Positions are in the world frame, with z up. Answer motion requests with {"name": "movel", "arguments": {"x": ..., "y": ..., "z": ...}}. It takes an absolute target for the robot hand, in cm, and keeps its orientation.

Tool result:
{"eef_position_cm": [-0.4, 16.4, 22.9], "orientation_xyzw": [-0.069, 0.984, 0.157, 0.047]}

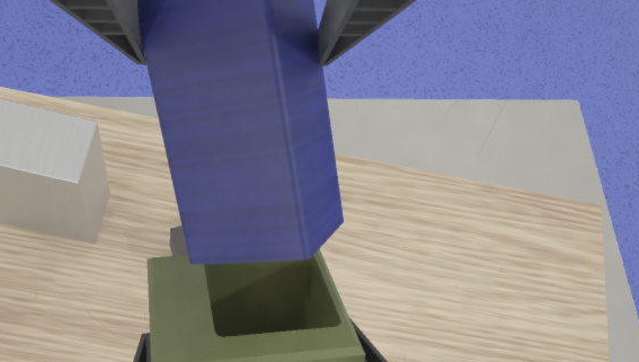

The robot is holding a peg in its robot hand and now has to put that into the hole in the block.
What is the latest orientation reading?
[-0.069, 0.984, 0.157, 0.047]

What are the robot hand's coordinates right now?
[-0.4, 16.4, 22.9]

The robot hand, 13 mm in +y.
{"name": "movel", "arguments": {"x": -0.4, "y": 17.7, "z": 22.9}}
